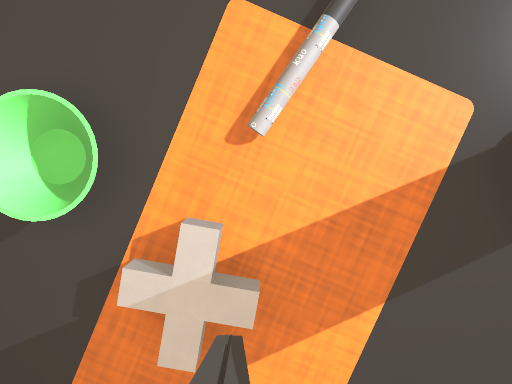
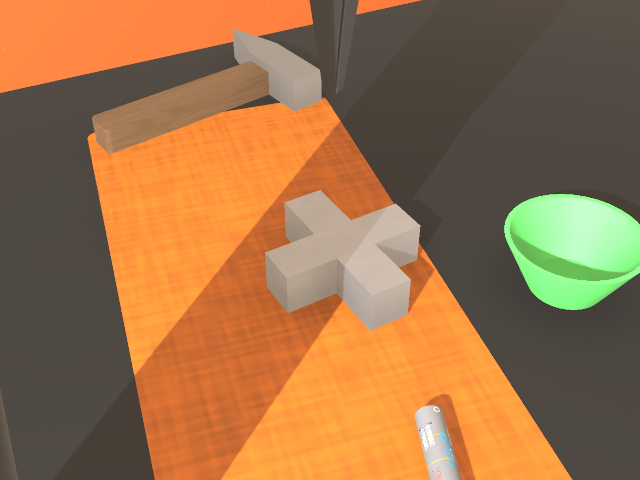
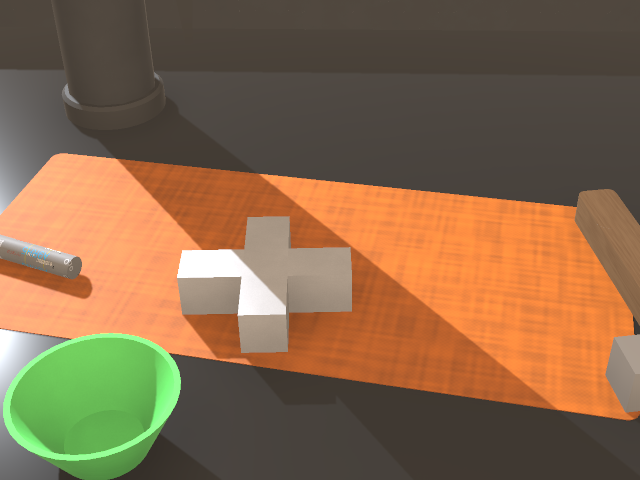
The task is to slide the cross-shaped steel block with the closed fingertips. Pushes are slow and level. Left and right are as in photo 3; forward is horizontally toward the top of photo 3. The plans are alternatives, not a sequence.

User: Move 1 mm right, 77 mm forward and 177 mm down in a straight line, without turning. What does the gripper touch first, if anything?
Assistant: The table

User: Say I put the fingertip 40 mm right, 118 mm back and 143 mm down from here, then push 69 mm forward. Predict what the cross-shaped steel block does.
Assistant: It slides along with almost no turn.

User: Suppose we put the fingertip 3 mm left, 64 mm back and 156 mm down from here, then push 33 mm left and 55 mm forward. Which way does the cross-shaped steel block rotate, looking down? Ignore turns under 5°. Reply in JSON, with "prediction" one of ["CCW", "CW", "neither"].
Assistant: {"prediction": "CW"}

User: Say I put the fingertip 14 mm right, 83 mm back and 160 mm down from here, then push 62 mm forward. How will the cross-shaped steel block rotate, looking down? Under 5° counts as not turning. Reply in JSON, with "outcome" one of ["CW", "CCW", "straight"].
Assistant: {"outcome": "CW"}

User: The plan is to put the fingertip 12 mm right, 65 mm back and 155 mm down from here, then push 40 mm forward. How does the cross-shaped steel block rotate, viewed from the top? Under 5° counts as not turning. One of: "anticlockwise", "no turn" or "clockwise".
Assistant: clockwise

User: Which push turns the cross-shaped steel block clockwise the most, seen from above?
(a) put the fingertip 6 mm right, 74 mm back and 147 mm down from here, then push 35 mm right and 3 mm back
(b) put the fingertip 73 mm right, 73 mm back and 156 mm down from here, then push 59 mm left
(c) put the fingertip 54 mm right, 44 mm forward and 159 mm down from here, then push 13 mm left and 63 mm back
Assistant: (b)

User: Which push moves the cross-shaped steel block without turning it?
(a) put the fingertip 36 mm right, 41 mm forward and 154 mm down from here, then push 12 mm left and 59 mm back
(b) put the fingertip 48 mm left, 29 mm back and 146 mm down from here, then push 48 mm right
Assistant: (b)

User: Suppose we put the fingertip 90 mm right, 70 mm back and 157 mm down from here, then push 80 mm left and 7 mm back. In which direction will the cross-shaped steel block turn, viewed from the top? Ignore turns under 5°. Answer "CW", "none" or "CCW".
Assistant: CW

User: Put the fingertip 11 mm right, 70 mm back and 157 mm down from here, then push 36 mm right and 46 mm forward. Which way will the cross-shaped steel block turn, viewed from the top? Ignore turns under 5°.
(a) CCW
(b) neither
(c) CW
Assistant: b

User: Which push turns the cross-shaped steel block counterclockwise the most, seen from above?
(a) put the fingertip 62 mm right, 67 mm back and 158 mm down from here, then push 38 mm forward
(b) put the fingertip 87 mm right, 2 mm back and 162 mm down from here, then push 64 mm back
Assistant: (a)
